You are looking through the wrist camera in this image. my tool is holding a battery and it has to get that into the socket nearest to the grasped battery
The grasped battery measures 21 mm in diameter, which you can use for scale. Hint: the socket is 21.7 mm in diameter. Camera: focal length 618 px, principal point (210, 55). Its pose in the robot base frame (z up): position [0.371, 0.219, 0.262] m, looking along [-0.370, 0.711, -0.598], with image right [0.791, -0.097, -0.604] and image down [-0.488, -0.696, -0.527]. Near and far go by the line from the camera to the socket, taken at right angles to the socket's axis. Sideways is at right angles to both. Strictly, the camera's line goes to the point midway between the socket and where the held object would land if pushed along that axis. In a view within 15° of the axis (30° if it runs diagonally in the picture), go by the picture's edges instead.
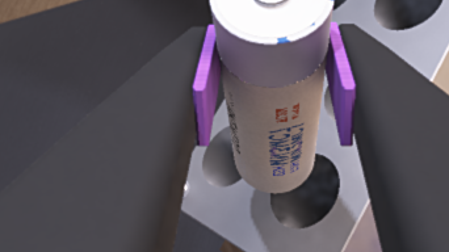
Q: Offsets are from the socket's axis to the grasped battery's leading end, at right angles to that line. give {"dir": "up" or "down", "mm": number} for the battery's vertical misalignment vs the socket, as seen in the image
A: {"dir": "up", "mm": 2}
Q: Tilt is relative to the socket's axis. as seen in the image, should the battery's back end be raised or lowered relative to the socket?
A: it should be lowered.
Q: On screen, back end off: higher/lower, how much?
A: Higher, 18°
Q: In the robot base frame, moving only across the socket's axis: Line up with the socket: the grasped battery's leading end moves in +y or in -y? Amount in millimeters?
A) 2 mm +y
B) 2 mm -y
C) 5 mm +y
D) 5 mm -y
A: D
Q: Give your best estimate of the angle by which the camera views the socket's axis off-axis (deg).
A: 39
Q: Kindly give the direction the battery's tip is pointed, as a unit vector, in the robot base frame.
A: [-0.50, 0.22, -0.84]
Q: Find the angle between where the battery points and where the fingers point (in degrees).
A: 55
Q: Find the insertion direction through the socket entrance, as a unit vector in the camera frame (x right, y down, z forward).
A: [0.60, 0.53, 0.60]
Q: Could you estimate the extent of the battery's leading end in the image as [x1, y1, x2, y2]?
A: [234, 120, 314, 193]
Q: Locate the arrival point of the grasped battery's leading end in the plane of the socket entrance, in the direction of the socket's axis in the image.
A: (299, 175)
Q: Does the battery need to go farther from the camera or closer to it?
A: Closer to the camera, by 4 mm.
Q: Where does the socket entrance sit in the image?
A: (303, 189)
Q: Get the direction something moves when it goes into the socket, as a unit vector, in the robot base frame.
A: [0.00, 0.00, -1.00]
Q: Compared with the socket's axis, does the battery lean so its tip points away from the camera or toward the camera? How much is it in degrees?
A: 28° away
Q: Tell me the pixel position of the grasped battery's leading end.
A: (274, 155)
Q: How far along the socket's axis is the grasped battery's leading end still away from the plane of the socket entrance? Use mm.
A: 13 mm
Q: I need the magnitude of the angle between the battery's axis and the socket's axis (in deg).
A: 33
